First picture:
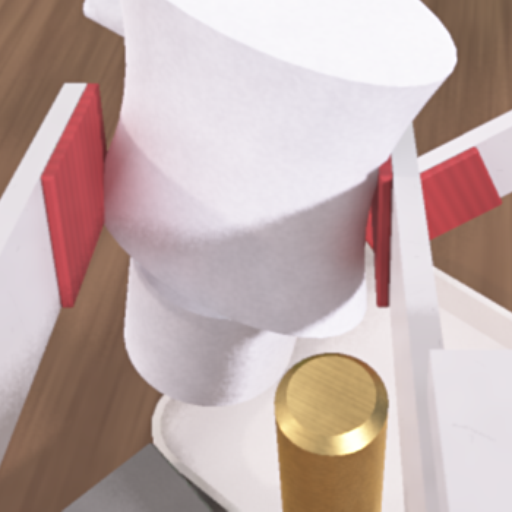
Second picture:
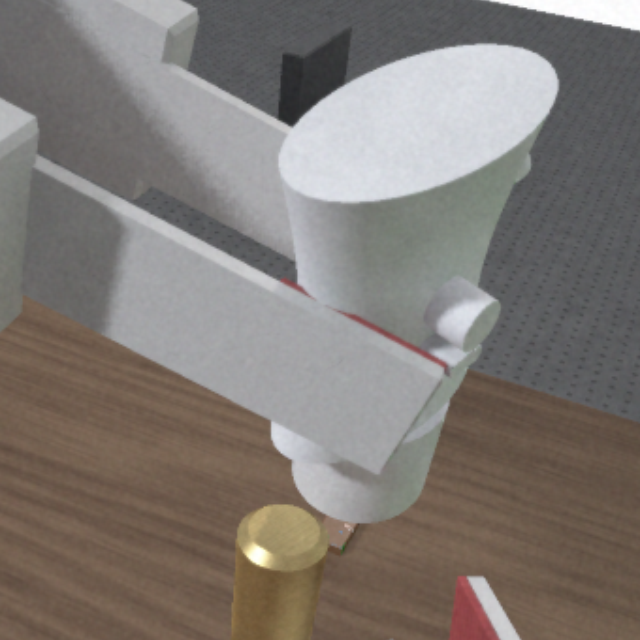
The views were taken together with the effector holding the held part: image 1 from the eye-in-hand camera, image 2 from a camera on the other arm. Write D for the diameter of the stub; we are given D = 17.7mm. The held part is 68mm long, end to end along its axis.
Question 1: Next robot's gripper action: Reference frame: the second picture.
Swing the held part's back end 11° away from the viewer, pivoting on its lower end. Move the held part 12 mm to the left and 17 mm toward the viewer. Then push it straight on.
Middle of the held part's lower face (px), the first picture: [210, 331]
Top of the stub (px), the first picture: [331, 394]
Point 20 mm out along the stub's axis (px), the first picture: [331, 317]
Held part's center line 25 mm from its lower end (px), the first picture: [229, 230]
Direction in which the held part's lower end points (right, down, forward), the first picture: [-0.19, 0.71, 0.67]
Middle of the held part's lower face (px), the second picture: [358, 469]
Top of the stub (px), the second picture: [284, 529]
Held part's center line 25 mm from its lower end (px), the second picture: [375, 377]
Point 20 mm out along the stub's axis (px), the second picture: [294, 445]
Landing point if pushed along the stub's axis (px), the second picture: [356, 479]
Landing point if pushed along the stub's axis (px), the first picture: [211, 341]

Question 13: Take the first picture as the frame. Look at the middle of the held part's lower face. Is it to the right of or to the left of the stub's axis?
Left

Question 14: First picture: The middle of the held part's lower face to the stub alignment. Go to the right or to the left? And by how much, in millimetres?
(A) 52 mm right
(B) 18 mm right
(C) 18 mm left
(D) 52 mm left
B

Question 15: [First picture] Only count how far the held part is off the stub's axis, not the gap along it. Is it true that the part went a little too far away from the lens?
Yes

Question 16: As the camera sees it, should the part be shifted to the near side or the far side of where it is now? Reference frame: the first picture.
the near side
